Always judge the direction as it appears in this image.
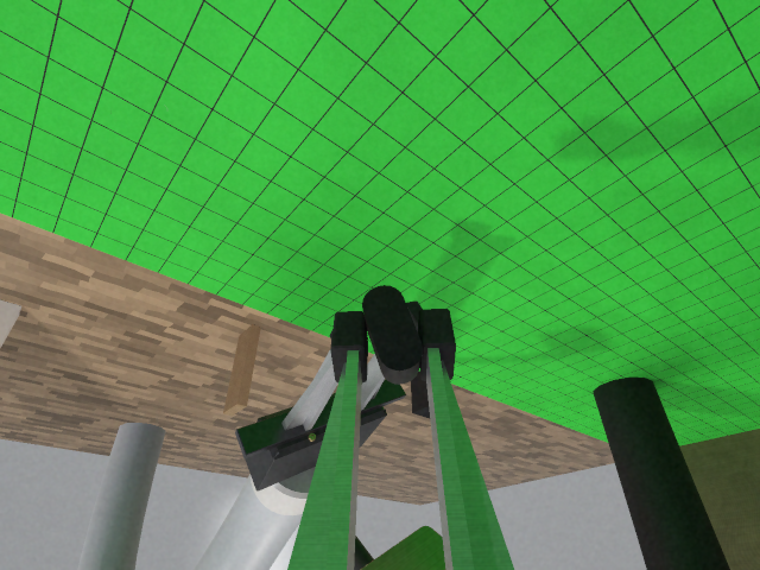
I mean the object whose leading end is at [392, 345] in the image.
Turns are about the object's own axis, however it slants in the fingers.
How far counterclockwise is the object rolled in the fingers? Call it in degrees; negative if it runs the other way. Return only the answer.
18
